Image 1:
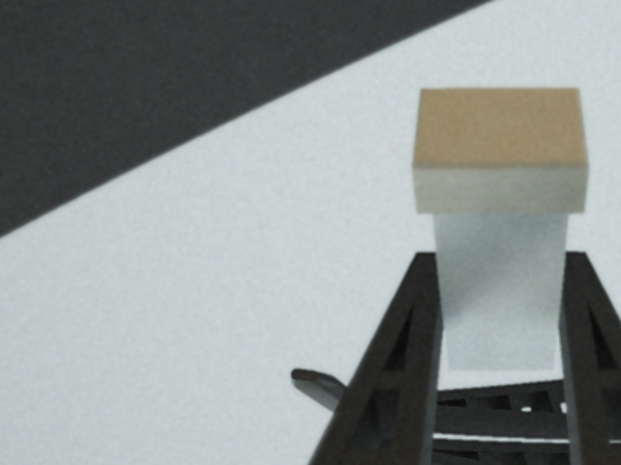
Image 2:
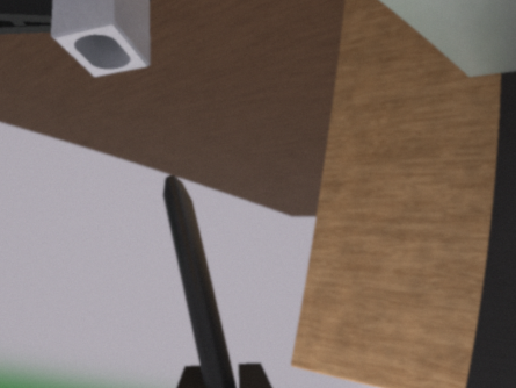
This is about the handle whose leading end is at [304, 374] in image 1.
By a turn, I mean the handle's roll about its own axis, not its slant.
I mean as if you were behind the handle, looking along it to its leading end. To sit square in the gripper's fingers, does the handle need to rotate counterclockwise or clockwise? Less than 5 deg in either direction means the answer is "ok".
Clockwise
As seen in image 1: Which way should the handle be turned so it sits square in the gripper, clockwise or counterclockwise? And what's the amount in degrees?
Counterclockwise, 23 deg
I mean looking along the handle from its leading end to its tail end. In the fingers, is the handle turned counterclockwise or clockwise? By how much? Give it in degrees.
Clockwise, 23 deg
